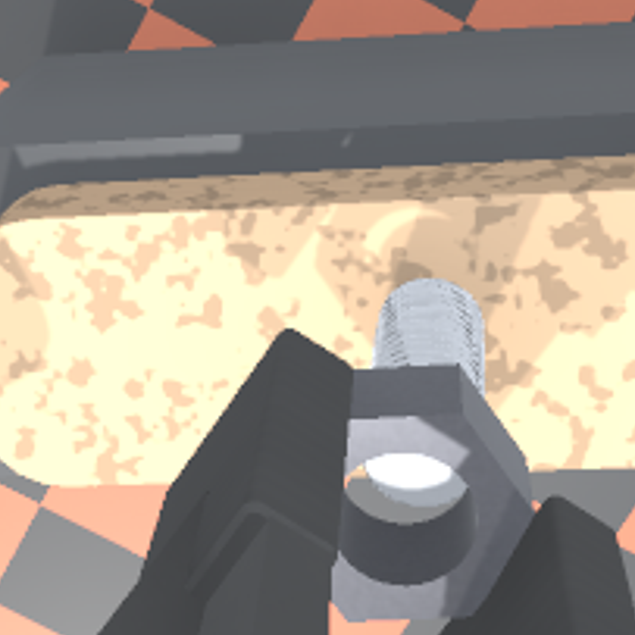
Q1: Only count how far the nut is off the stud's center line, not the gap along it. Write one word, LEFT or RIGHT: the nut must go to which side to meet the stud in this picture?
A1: RIGHT
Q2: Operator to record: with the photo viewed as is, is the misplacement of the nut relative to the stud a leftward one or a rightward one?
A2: Leftward
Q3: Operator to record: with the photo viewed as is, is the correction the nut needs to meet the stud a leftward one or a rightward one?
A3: Rightward
